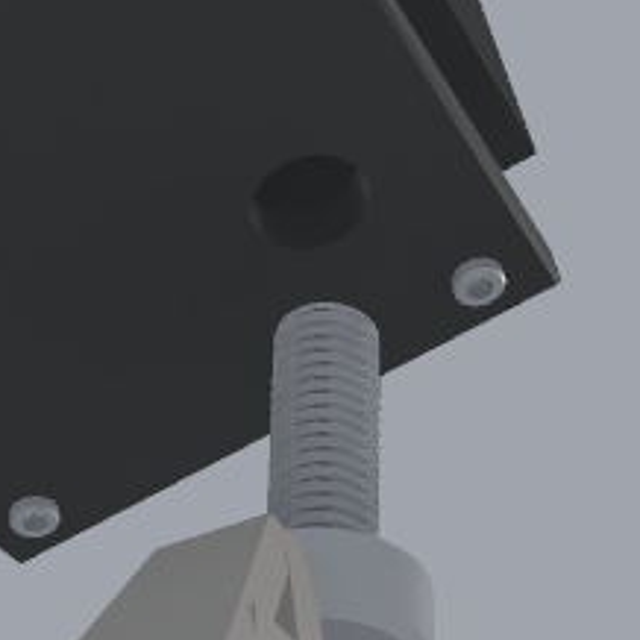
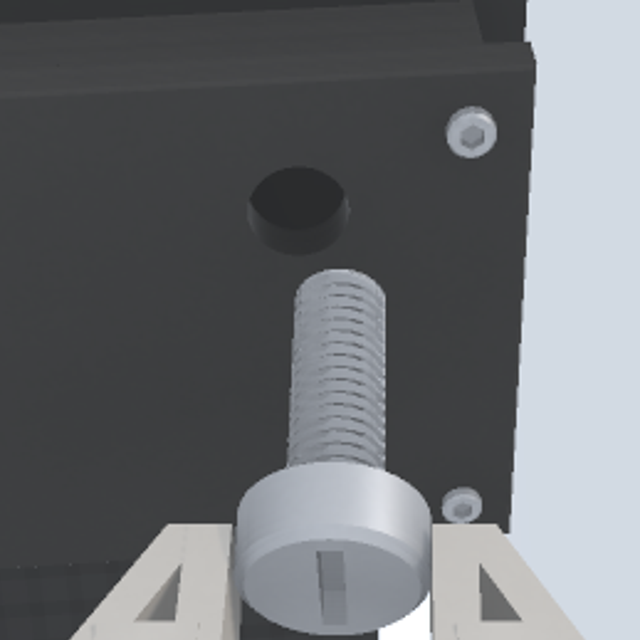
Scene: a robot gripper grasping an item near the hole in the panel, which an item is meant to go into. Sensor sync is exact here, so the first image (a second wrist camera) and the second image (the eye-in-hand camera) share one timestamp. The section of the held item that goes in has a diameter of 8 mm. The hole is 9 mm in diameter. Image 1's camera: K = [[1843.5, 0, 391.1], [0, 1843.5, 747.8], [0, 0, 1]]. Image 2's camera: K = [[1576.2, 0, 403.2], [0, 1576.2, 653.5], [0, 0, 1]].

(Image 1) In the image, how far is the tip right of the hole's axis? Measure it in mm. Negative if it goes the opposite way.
-1.4

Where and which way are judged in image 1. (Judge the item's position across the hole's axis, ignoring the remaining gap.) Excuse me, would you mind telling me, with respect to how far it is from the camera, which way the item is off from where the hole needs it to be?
Too far from the camera

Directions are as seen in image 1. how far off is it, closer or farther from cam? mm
farther, 3.6 mm

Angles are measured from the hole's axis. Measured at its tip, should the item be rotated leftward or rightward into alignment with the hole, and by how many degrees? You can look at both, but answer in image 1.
Leftward, 12°
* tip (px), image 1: [327, 337]
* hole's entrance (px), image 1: [310, 203]
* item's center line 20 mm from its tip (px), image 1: [322, 557]
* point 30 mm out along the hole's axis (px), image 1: [397, 515]
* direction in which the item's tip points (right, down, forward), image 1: [0.00, -0.86, 0.51]
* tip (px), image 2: [340, 299]
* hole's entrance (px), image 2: [298, 212]
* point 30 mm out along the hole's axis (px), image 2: [316, 432]
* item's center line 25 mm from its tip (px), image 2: [334, 539]
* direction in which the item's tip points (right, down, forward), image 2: [0.00, -0.86, 0.51]
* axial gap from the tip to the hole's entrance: 9.9 mm
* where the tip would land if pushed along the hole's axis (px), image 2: [333, 233]
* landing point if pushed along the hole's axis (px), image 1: [301, 243]

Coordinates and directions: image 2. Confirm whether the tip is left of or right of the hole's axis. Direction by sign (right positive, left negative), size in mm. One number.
2.9
